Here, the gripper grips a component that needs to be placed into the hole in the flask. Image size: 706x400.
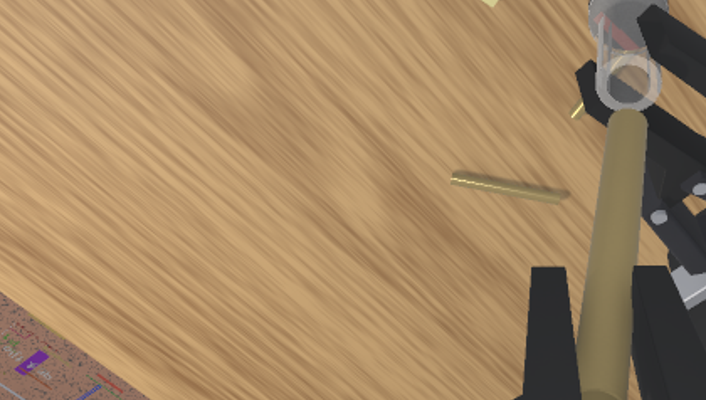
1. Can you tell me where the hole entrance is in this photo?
(628, 84)
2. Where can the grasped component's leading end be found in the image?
(627, 125)
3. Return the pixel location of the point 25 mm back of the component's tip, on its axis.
(620, 188)
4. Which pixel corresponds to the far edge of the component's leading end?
(627, 141)
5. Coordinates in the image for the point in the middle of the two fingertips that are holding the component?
(597, 305)
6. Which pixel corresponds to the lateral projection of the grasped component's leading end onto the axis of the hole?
(628, 116)
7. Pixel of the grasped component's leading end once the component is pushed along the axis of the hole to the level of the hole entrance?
(627, 93)
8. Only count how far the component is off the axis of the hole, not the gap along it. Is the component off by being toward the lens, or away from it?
Away from the lens, 2.4 mm.
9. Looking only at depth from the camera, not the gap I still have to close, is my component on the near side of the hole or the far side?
It's on the far side.
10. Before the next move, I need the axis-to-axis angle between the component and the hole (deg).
3.3°
